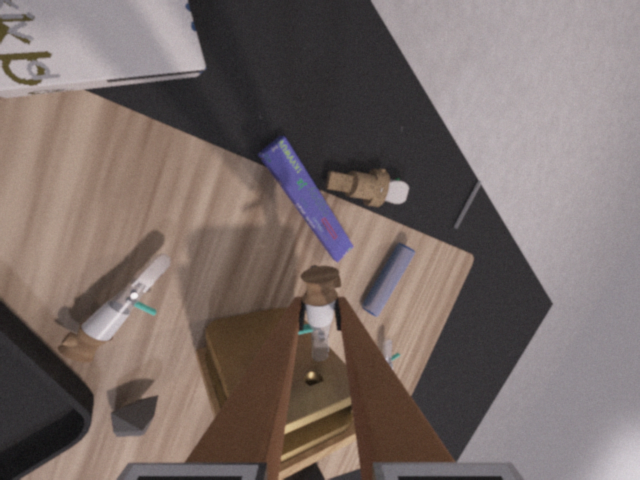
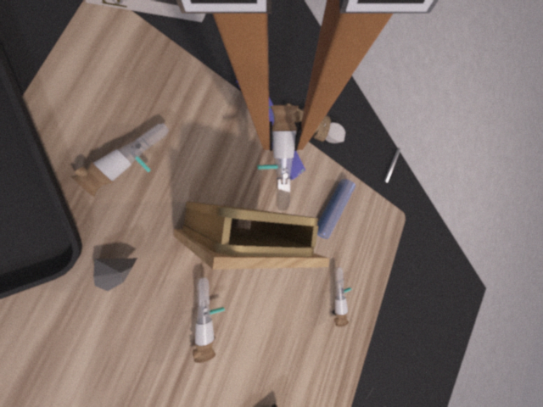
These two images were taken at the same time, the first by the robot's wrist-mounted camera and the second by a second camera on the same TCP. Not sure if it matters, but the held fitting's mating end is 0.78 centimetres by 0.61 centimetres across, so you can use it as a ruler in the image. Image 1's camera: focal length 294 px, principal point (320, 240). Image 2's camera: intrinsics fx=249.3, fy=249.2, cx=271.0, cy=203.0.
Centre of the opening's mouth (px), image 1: (313, 379)
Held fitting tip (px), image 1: (320, 358)
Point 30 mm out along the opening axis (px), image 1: (322, 321)
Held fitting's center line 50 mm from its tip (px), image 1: (320, 285)
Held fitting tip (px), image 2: (282, 209)
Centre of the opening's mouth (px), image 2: (278, 212)
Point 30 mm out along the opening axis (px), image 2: (285, 157)
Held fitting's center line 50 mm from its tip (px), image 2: (284, 118)
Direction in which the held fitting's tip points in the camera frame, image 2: [0.00, 0.95, 0.32]
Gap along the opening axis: 2.1 mm
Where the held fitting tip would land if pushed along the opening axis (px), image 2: (282, 213)
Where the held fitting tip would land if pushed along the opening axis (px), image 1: (319, 361)
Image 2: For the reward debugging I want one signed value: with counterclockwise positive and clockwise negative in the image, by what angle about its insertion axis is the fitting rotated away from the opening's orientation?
-16.4°
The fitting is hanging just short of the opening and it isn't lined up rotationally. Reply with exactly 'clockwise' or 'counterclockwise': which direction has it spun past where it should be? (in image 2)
clockwise
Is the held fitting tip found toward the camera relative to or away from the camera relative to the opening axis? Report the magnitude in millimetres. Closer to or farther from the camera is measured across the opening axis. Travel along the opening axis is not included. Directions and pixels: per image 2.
Away, 12.2 mm
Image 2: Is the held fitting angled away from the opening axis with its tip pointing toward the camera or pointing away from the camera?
Away
